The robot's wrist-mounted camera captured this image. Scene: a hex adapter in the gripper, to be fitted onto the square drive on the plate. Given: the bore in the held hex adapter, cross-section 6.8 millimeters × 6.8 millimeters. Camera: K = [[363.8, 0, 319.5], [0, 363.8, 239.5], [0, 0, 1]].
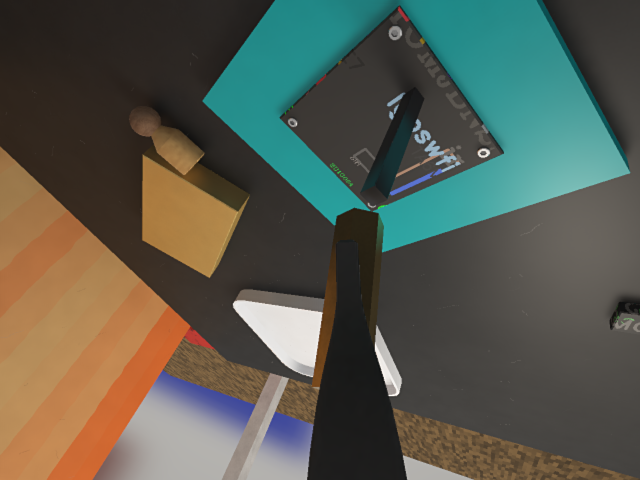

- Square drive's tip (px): [373, 196]
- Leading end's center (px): [360, 220]
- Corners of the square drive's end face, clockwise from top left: [359, 193], [374, 185], [388, 199], [372, 206]
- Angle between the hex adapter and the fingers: 15 degrees
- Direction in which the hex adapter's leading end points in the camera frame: [0.14, -0.88, 0.45]
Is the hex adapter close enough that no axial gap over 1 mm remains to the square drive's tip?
No
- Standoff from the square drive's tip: 8 mm
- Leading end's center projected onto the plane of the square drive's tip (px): [368, 201]
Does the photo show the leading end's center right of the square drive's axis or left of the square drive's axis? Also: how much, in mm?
1 mm left
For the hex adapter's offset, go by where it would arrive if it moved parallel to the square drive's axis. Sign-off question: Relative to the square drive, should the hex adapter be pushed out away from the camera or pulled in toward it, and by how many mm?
In toward the camera, 3 mm
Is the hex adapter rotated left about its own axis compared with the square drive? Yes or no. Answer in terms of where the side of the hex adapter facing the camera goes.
Yes
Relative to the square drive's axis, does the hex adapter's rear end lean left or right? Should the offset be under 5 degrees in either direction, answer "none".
Right
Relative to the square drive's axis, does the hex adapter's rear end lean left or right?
Right
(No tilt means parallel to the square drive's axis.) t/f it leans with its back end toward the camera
false
